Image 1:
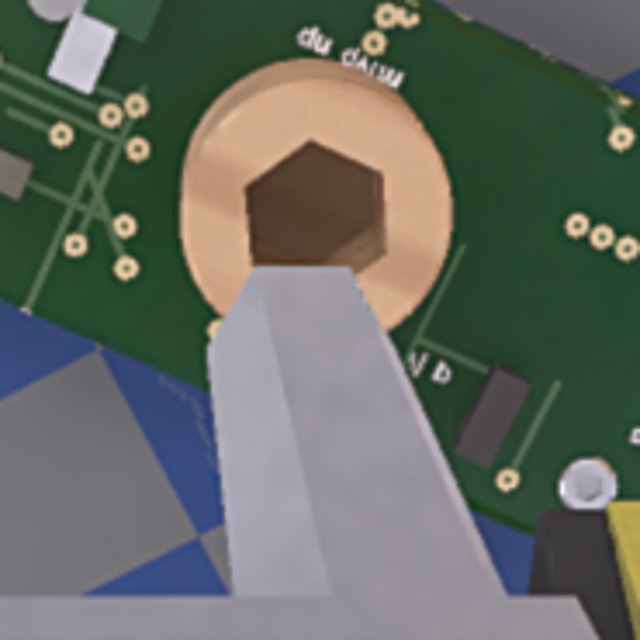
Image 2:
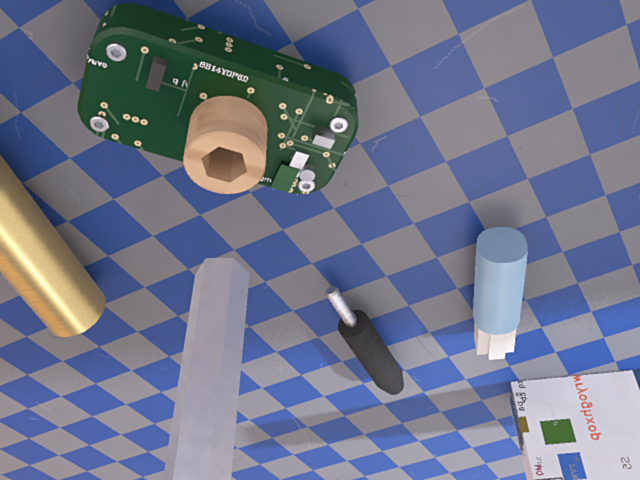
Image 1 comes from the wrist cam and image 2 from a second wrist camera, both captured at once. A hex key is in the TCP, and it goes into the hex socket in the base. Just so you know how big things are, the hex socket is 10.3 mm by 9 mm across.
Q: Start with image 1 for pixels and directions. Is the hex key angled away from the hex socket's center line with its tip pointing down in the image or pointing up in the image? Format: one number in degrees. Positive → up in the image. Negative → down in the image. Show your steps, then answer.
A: Tip at x=299, y=346
30 mm back along its center line: x=341, y=492
If it were straight, that would be at x=327, y=498
The difference has a component of 6.0 px up in the image
At about 23.09 px/mm, that's 6.0 / 23.09 = 0.3 mm
Its tail end leans asin(0.3 / 30) = 1° that way, so its tip points down in the image
Final answer: -1
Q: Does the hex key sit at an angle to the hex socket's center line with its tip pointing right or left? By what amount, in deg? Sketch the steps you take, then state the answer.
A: Tip at x=299, y=346
30 mm back along its center line: x=341, y=492
If it were straight, that would be at x=327, y=498
The difference has a component of 13.6 px right
At about 23.85 px/mm, that's 13.6 / 23.85 = 0.6 mm
Its tail end leans asin(0.6 / 30) = 1° that way, so its tip points left
Final answer: Left, 1 deg
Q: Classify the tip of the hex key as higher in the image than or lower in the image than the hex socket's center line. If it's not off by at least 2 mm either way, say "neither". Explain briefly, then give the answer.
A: Tip at x=299, y=346, hex socket at x=316, y=220
Gap along the axis ≈ 31.8 mm
Pushed straight in, it lands at x=281, y=242
Its miss has a component of 22.7 px down in the image
Scale that way ≈ 15.53 px/mm
Offset = 22.7 / 15.53 = 1.5 mm
Final answer: neither
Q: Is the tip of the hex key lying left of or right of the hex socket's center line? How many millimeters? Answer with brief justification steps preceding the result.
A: Tip at x=299, y=346, hex socket at x=316, y=220
Gap along the axis ≈ 31.8 mm
Pushed straight in, it lands at x=281, y=242
Its miss has a component of 34.9 px left
Scale that way ≈ 15.43 px/mm
Offset = 34.9 / 15.43 = 2.3 mm
Final answer: Left, 2.3 mm
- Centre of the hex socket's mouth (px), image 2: x=224, y=165
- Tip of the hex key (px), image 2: x=222, y=271
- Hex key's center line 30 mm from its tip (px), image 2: x=204, y=418
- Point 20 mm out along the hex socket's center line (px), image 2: x=216, y=231
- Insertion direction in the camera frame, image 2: [-0.02, -0.72, 0.69]
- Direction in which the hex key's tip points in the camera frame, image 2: [0.00, -0.73, 0.68]
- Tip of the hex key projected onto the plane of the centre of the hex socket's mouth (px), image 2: x=234, y=159
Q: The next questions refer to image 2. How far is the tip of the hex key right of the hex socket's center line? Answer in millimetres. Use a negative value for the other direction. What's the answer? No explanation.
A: 1.9
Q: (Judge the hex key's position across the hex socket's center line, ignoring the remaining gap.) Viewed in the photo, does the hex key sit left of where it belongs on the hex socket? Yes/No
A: No
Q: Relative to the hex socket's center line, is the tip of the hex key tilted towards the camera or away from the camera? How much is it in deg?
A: Towards, 1 deg
